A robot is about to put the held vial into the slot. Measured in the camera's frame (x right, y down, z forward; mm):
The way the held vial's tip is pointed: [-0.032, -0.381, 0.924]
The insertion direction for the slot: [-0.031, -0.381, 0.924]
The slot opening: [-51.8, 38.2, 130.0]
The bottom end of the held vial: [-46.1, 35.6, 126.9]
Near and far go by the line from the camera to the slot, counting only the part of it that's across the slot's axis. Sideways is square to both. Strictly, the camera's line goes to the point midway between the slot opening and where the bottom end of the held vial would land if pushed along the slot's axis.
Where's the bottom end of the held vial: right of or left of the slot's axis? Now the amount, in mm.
3.2 mm right

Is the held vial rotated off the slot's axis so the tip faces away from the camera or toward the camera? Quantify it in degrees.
0°

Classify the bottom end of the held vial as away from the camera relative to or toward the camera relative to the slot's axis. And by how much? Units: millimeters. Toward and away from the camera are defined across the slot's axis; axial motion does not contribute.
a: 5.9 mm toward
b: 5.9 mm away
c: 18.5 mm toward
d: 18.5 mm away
a
